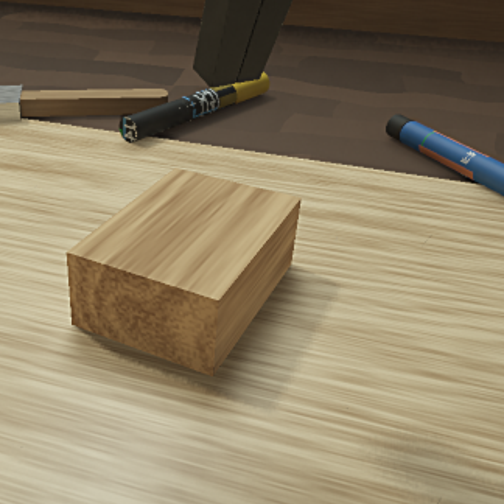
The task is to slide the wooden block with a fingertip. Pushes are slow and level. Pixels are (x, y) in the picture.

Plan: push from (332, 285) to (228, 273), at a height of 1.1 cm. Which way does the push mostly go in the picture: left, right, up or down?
left

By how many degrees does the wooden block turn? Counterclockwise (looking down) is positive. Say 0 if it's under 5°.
0
